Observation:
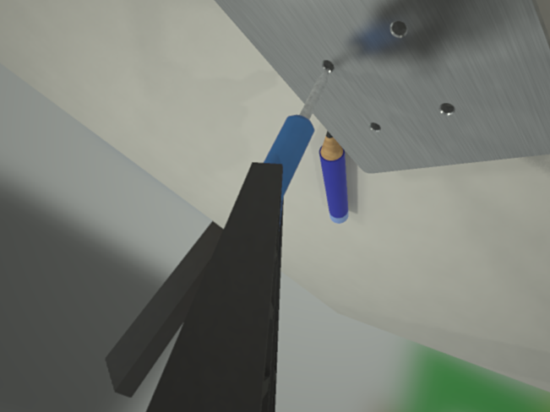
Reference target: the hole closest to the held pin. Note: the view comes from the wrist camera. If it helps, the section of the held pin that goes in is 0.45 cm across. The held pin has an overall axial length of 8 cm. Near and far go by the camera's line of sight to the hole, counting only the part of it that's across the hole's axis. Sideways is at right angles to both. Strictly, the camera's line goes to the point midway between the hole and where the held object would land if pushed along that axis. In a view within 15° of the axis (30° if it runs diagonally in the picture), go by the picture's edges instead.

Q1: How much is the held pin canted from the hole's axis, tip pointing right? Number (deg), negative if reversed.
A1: -10
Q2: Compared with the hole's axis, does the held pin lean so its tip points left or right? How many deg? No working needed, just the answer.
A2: 10° left
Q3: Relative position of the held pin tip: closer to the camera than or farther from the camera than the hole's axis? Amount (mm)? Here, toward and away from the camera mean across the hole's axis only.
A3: 0.7 mm farther
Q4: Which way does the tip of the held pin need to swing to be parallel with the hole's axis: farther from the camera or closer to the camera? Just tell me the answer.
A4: farther
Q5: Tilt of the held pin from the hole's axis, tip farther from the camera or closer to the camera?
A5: closer
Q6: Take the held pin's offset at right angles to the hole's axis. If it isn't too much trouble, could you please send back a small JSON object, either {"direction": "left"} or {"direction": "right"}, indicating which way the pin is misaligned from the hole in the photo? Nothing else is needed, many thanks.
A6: {"direction": "right"}
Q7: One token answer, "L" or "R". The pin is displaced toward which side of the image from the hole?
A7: R
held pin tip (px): (328,68)
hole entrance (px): (328,66)
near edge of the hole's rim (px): (330,62)
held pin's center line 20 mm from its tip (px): (310,105)
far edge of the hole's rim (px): (325,69)
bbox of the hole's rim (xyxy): [322, 60, 333, 71]
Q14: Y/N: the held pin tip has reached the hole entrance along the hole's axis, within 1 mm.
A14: yes
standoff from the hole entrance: 0.2 mm
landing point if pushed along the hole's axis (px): (328,68)
